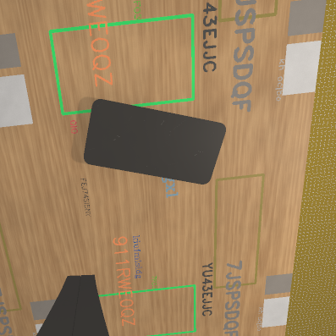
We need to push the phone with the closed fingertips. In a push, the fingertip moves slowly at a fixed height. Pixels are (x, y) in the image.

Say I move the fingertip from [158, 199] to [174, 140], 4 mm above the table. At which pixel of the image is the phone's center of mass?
[153, 143]

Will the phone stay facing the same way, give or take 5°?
No
